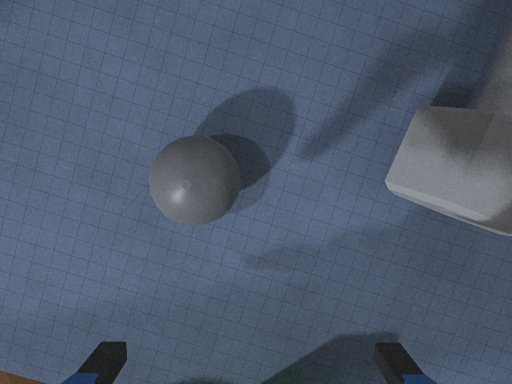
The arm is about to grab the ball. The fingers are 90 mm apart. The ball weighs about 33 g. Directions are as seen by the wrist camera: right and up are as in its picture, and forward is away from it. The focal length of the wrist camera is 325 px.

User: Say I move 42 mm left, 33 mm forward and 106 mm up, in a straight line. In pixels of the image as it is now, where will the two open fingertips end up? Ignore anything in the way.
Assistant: (66, 89) and (259, 91)

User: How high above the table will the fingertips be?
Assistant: 40 mm

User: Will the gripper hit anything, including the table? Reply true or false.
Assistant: false

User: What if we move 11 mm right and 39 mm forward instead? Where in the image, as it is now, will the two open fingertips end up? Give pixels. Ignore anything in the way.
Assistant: (181, 311) and (366, 312)
